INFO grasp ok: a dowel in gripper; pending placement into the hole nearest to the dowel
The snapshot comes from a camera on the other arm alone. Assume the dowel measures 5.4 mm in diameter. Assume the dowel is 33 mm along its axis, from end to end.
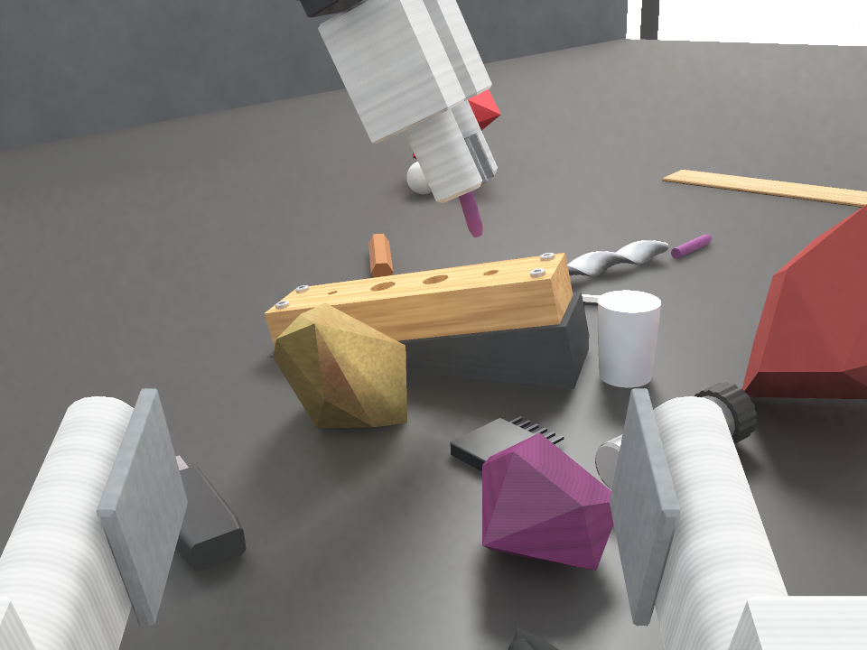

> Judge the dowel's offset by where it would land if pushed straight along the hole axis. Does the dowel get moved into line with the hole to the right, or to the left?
right
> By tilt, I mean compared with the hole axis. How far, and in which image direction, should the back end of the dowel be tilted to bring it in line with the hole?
4° to the right
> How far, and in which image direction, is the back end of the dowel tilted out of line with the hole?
4° to the left
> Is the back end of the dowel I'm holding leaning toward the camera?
Yes.
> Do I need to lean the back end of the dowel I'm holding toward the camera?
No.
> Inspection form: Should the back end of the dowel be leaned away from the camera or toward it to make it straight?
The back end should be leaned 11° away from the camera.
